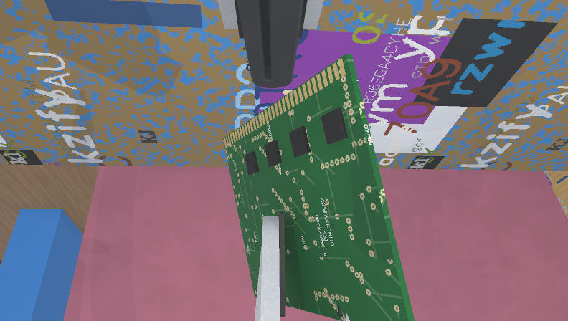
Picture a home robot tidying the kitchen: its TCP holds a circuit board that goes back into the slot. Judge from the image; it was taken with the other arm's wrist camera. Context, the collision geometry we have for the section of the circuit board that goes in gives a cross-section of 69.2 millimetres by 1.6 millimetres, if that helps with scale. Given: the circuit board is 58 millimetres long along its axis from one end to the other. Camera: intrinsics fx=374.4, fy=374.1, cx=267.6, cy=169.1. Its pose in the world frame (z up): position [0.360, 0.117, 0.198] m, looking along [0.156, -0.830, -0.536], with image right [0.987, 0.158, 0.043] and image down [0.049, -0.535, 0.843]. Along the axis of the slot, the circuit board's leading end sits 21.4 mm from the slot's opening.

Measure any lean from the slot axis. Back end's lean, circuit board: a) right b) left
a
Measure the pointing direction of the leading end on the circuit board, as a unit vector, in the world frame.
[-0.23, 0.42, -0.88]
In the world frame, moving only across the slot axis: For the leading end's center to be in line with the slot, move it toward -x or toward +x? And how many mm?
0.3 mm -x
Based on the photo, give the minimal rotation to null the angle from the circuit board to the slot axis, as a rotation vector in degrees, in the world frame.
[2, -10, -5]
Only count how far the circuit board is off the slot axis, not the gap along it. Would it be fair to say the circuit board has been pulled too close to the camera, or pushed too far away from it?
pulled
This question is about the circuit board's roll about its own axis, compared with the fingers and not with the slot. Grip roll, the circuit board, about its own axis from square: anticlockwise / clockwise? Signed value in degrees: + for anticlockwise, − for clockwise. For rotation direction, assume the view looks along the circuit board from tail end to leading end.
-30
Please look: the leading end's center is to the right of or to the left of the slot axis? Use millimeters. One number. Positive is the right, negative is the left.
1.0
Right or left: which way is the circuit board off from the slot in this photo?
It's off to the right.
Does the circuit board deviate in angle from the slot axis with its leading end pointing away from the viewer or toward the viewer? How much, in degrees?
0°
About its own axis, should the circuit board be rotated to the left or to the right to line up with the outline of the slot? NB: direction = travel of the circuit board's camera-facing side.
Left
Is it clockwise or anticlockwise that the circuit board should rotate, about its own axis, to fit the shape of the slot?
Anticlockwise
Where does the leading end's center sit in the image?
(269, 107)
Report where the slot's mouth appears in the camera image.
(265, 42)
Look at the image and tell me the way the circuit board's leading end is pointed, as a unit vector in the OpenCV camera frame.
[-0.20, -0.97, 0.09]
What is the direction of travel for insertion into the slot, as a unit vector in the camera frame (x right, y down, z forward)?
[0.00, -1.00, 0.09]
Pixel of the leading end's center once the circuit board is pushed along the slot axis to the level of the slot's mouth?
(269, 35)
